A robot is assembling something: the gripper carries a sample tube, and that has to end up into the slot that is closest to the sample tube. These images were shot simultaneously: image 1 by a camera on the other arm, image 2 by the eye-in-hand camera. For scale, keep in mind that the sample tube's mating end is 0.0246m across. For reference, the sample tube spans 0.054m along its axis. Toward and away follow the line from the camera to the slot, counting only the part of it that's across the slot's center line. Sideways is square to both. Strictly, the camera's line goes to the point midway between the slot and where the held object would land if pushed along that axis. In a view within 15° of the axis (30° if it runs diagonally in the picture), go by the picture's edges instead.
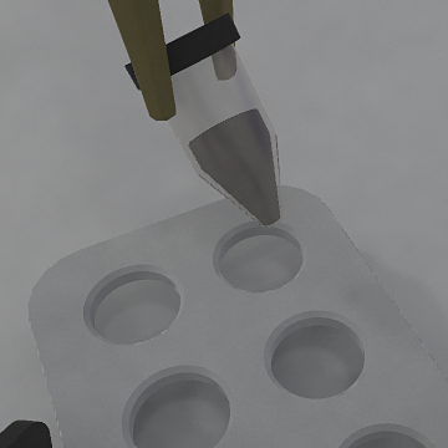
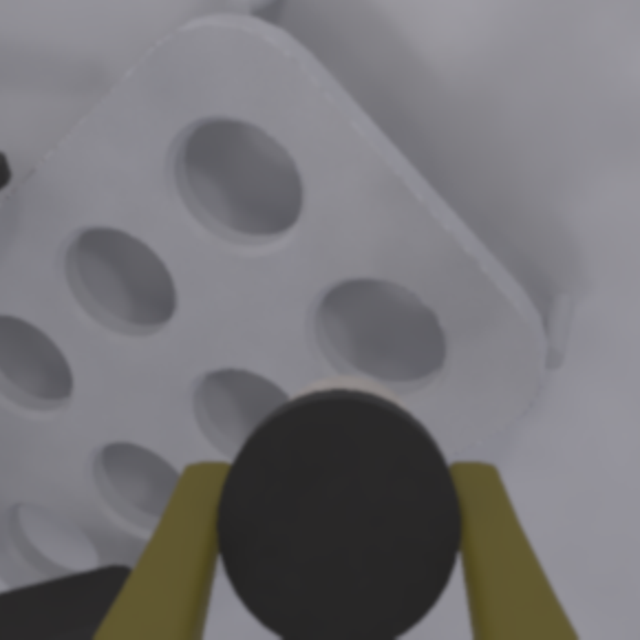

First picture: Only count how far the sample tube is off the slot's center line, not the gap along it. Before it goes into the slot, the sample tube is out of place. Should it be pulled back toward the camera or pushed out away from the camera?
Pushed out

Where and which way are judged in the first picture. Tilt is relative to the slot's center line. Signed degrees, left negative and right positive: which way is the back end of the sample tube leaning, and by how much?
-19°

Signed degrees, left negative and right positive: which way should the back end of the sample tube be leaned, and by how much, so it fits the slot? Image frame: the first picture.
+19°

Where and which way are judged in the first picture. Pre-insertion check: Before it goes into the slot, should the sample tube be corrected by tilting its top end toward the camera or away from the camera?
Its top end should be tilted 29° toward the camera.

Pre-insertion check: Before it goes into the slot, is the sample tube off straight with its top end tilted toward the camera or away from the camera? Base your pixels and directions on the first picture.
Its top end is tilted 29° away from the camera.

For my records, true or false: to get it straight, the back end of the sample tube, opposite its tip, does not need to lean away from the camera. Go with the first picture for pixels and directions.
True

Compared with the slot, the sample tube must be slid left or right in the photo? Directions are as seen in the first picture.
Left
